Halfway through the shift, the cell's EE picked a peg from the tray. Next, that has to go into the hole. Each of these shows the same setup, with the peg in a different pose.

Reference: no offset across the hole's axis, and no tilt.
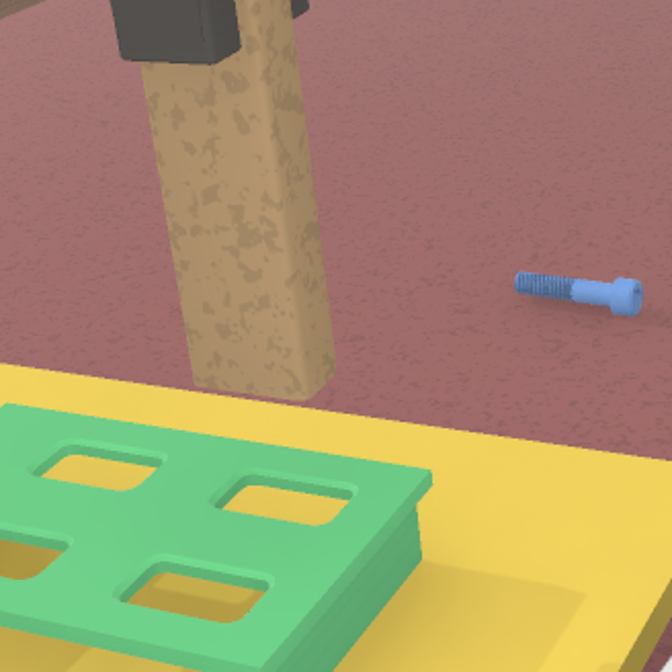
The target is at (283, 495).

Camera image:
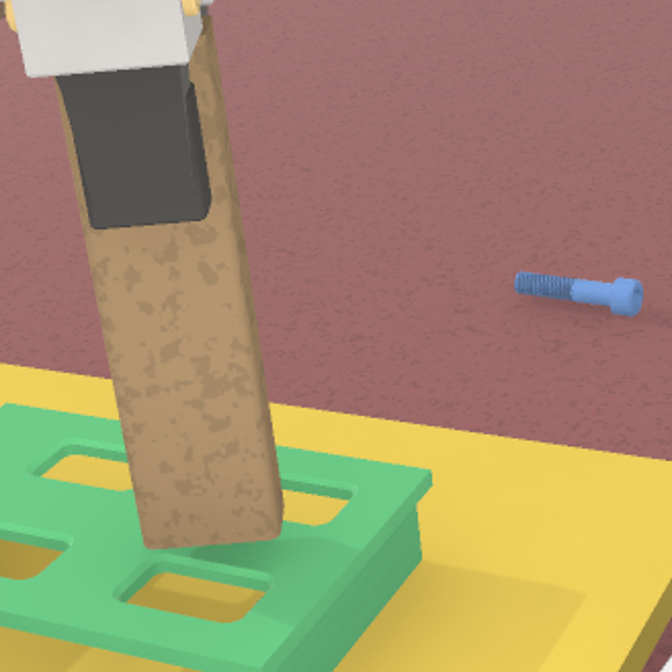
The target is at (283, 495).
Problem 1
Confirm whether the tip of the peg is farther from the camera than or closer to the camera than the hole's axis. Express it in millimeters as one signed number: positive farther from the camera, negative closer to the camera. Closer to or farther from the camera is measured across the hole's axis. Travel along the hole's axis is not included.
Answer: -14.7
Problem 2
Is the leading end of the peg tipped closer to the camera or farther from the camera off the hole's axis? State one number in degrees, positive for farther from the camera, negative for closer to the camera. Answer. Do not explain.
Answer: 0
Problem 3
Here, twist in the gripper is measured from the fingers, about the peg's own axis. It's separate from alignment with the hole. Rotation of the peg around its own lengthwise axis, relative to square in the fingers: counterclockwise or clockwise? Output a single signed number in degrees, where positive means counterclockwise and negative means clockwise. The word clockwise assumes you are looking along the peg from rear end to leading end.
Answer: 0
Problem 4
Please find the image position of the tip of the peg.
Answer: (215, 524)
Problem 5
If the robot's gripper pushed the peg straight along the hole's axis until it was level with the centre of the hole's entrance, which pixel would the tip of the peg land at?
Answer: (219, 548)

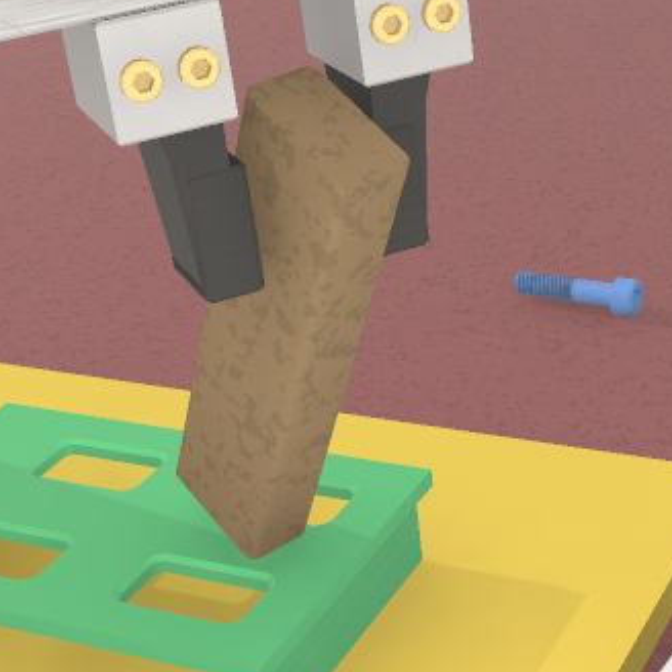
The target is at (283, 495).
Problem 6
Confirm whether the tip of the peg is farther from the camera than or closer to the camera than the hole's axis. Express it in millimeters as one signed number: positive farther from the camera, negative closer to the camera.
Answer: -9.1
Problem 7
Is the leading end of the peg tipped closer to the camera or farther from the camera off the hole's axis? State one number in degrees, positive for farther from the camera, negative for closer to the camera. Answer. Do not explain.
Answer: 24
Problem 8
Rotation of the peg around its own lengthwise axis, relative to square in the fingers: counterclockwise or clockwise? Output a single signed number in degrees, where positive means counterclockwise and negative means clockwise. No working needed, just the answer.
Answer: 15
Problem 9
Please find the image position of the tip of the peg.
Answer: (240, 500)
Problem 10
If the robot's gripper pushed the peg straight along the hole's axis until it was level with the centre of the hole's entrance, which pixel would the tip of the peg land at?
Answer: (244, 527)

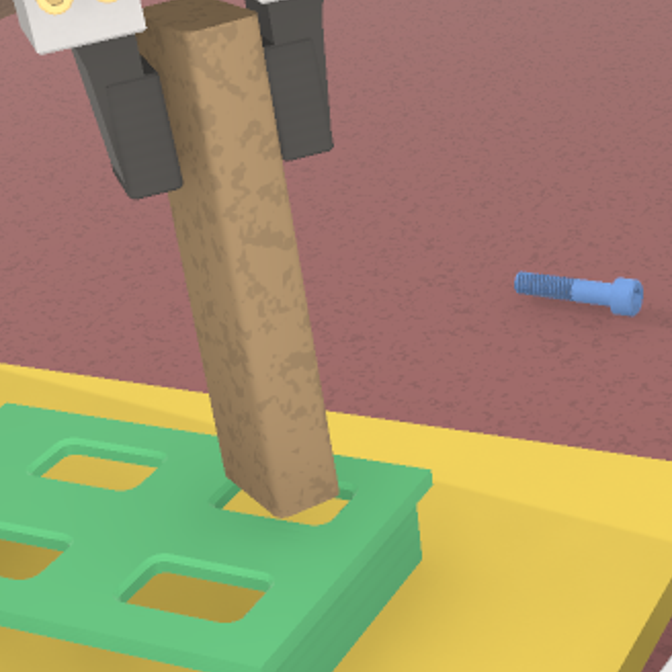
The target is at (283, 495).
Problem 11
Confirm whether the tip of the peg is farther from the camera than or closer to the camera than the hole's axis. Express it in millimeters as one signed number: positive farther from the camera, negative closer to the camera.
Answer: -0.1
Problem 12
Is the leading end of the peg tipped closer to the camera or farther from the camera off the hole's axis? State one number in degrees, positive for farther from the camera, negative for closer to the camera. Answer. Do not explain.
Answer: -1
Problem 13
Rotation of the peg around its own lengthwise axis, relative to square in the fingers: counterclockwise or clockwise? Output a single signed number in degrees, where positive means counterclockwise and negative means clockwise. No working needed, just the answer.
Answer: 13
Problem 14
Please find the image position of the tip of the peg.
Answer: (281, 483)
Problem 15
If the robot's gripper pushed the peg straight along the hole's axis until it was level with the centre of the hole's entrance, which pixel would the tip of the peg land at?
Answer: (283, 495)

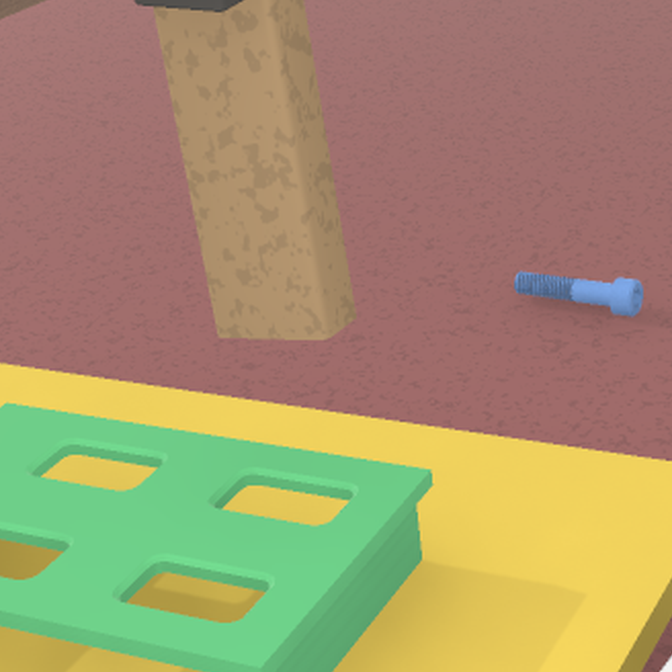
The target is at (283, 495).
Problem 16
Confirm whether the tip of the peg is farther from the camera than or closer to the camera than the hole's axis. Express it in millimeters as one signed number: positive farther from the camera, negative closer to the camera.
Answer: 10.3
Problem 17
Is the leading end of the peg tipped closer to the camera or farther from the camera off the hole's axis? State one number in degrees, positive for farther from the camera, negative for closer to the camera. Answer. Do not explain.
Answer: -6
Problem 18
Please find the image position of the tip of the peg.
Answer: (287, 326)
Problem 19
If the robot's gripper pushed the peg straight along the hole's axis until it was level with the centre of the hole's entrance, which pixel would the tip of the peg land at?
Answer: (306, 463)

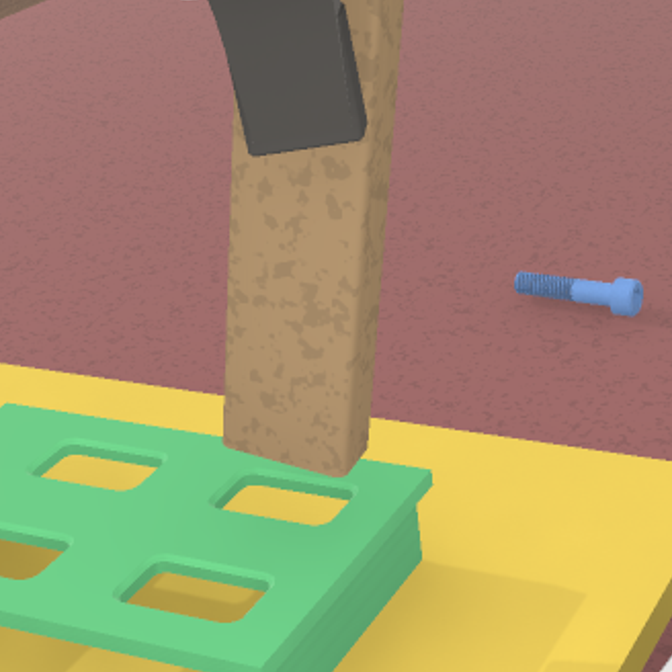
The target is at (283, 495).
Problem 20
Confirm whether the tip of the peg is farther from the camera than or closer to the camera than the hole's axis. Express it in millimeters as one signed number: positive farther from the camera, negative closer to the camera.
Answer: -7.2
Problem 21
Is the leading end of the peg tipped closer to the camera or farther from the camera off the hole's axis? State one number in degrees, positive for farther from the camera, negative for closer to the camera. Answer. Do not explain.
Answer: 4
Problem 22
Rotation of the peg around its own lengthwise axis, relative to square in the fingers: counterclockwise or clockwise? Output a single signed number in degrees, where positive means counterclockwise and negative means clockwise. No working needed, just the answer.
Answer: -17
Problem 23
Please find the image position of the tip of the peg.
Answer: (295, 444)
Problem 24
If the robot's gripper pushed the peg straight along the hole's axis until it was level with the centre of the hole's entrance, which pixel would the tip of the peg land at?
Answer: (305, 512)

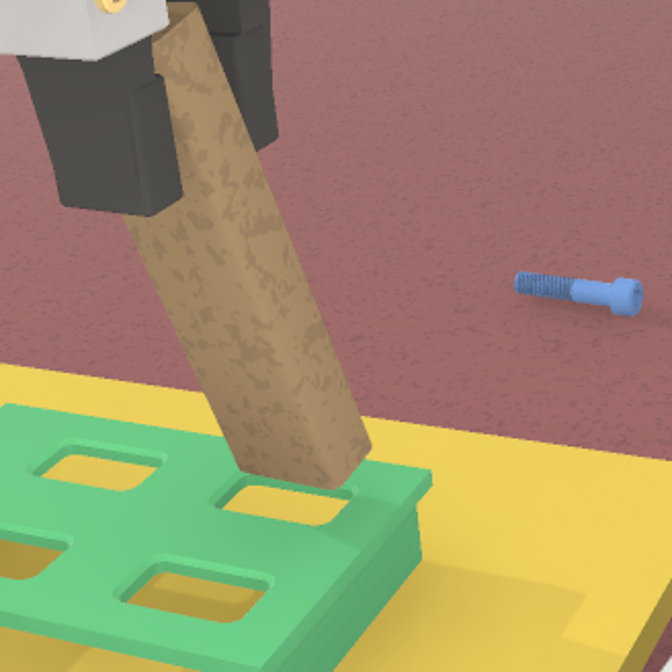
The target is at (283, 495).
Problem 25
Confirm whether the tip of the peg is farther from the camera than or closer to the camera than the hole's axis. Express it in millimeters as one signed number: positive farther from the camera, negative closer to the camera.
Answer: -3.9
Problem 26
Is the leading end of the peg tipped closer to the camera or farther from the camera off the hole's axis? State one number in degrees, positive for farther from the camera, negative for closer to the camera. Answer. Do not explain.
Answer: 8
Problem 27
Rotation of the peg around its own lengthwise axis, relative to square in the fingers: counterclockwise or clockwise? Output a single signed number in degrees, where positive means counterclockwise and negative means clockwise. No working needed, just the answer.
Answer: -6
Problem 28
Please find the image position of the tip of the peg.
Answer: (305, 456)
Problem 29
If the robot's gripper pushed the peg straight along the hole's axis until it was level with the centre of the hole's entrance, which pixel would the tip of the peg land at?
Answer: (311, 501)

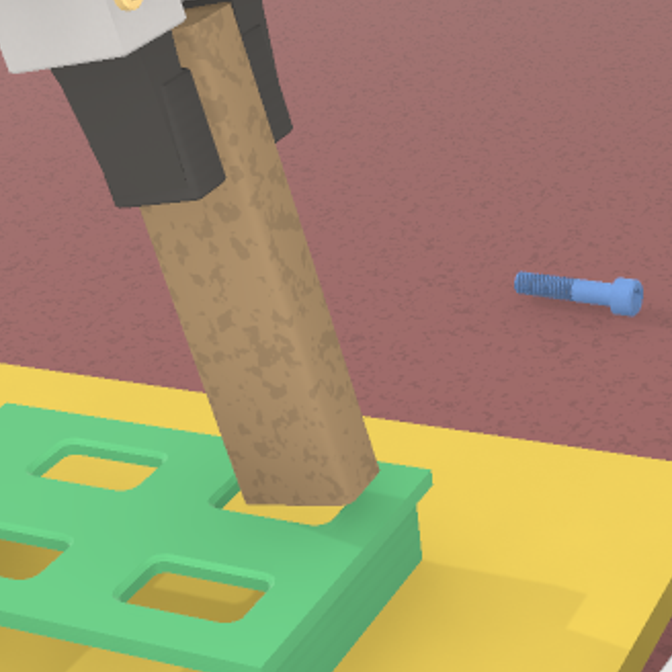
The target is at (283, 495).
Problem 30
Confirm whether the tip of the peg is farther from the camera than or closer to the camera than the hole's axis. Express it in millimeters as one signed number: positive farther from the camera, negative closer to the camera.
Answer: -3.2
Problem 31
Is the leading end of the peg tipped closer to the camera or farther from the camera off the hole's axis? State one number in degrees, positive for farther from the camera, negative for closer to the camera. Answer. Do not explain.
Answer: -4
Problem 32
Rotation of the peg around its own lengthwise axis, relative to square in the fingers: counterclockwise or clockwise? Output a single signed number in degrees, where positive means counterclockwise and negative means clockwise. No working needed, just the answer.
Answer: 0
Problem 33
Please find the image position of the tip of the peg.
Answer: (312, 486)
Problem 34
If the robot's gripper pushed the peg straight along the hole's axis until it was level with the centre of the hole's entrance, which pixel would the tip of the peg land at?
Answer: (313, 499)
